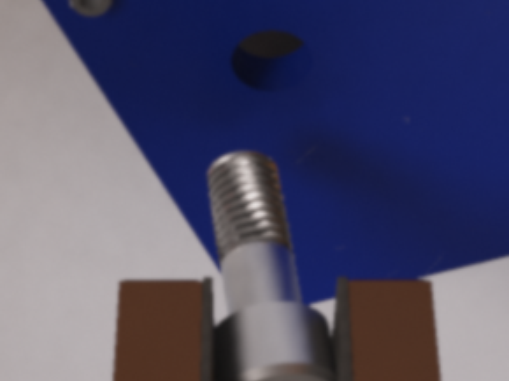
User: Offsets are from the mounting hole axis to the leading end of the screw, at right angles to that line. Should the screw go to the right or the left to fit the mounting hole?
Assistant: It should go to the right.

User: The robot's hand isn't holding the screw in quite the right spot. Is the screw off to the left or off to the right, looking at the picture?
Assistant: It's off to the left.

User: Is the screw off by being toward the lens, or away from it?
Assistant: Away from the lens, 8.5 mm.

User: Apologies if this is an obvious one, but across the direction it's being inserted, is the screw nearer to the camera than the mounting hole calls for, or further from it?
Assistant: further

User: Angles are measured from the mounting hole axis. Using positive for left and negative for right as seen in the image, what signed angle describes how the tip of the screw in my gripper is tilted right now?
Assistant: 7°

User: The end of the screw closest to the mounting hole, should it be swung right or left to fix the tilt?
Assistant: It should be swung right.

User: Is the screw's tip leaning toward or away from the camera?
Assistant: It's leaning toward the camera.
